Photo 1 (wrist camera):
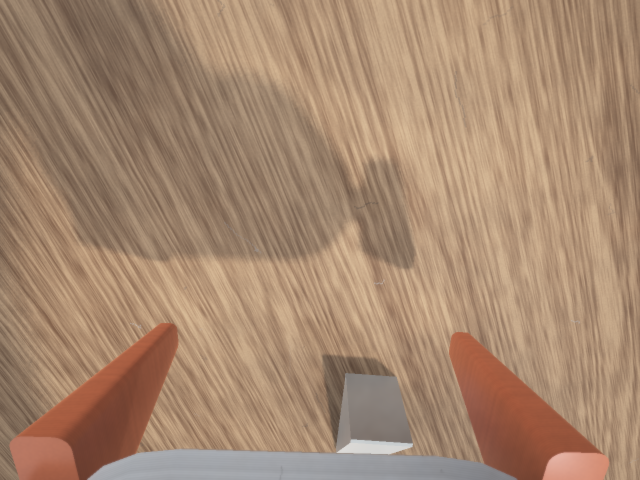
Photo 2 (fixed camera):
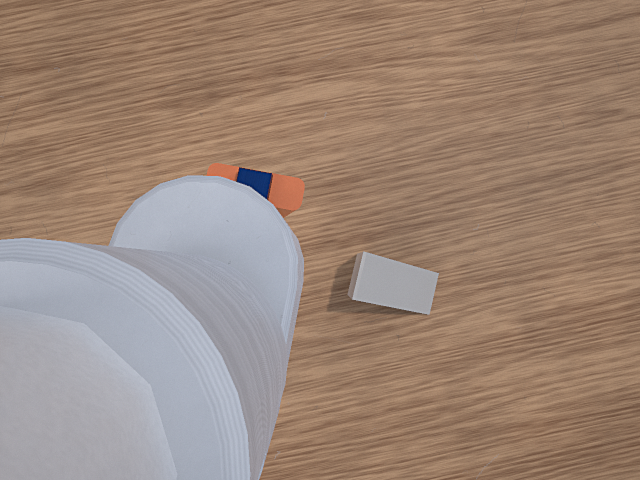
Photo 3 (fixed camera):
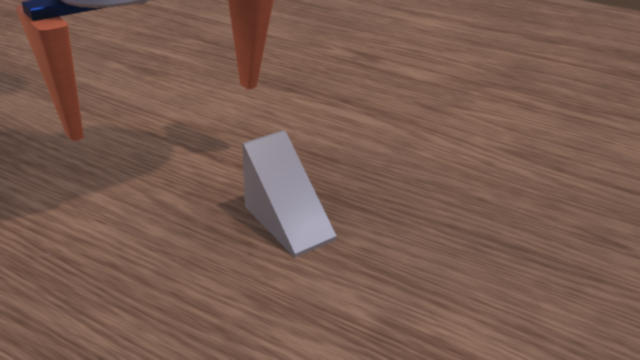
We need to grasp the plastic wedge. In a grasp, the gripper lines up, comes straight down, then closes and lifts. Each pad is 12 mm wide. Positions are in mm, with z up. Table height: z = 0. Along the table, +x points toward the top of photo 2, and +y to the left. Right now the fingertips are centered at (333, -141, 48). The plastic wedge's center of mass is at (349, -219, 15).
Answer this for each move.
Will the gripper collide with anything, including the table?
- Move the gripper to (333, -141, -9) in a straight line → Yes
